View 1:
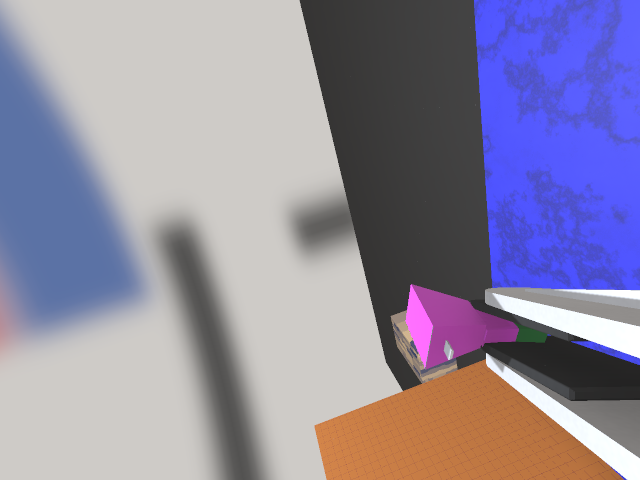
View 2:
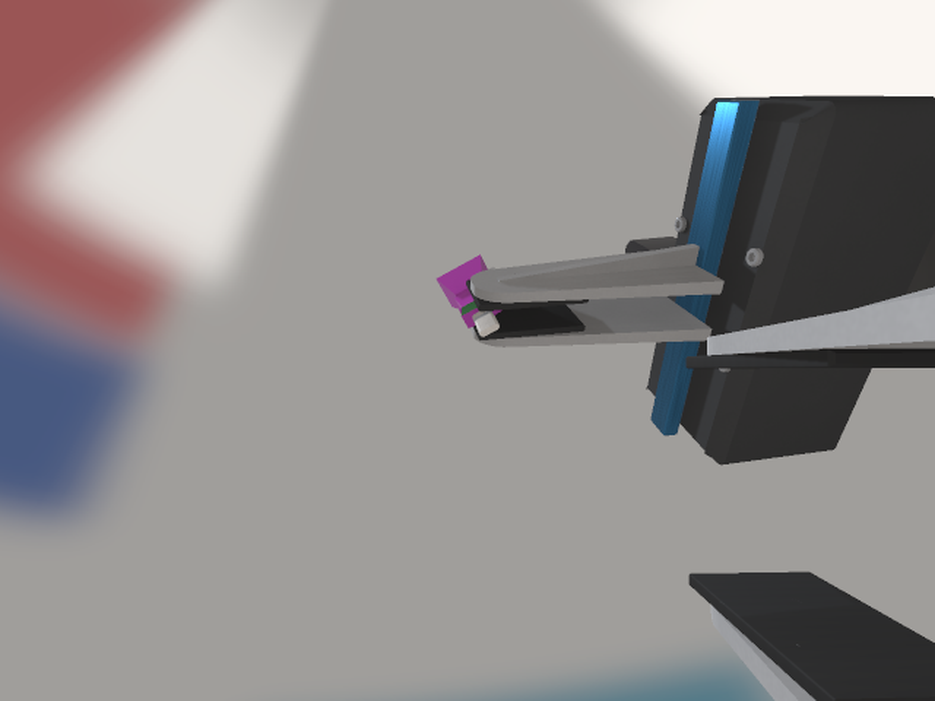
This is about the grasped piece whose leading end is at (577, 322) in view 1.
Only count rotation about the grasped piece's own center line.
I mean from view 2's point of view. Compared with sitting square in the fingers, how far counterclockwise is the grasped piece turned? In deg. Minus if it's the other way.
+26
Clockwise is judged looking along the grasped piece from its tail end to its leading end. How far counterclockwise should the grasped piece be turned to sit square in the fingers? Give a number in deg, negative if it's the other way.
+26
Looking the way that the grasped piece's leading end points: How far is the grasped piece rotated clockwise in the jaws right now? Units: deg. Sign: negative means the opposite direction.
+26
